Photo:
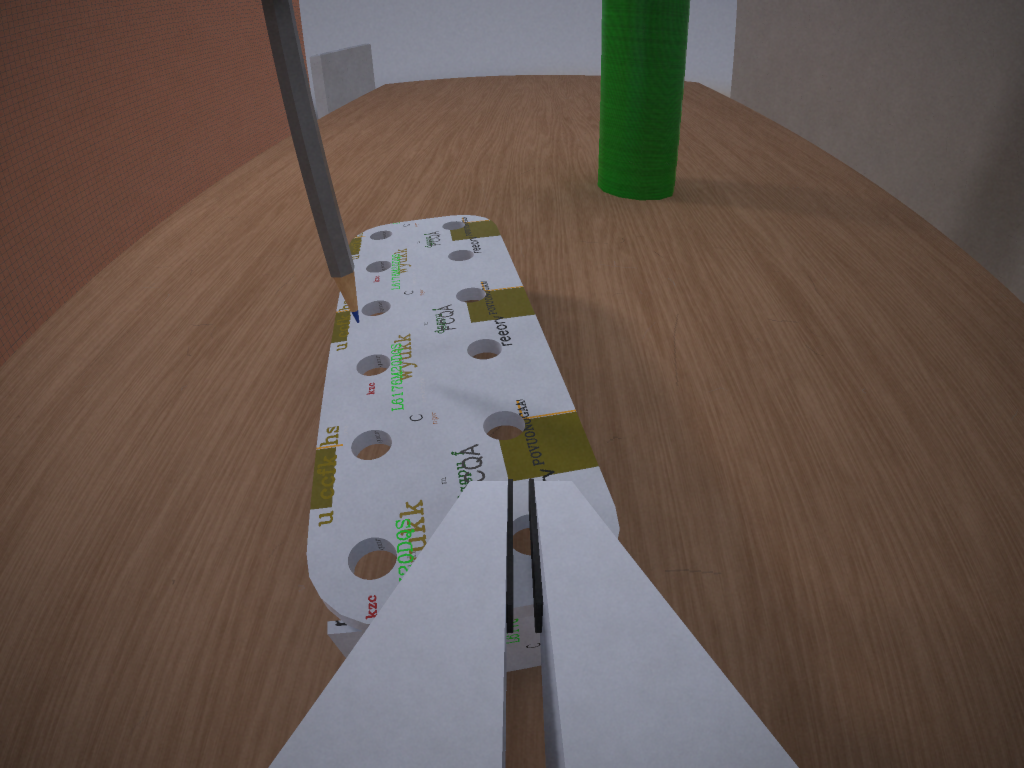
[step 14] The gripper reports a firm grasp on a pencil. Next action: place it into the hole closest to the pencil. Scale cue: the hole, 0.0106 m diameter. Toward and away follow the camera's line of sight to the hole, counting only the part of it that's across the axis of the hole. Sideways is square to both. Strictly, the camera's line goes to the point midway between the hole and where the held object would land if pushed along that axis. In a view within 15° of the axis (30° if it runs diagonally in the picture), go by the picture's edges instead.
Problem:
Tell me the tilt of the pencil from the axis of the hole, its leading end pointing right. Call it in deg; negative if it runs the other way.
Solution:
4
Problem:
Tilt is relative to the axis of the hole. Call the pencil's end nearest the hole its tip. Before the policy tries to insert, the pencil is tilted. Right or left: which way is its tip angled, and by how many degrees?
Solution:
Right, 4 degrees
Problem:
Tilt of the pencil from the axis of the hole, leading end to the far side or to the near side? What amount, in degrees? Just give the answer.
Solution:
3 deg to the near side
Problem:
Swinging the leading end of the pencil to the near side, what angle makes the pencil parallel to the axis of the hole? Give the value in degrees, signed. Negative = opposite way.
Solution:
-3
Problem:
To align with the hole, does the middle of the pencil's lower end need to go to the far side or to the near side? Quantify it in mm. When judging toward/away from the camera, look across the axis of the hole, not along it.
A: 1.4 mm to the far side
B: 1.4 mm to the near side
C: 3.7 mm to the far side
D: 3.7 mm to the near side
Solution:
B
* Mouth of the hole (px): (373, 364)
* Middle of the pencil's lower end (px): (358, 322)
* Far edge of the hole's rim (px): (371, 355)
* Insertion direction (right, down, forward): [0.03, 0.77, 0.63]
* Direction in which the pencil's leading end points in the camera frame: [0.11, 0.78, 0.61]
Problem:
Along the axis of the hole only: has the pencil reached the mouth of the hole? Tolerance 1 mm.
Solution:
No
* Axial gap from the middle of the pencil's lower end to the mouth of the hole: 14.7 mm
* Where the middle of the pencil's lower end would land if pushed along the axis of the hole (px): (367, 363)
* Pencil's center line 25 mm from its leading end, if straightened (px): (341, 242)
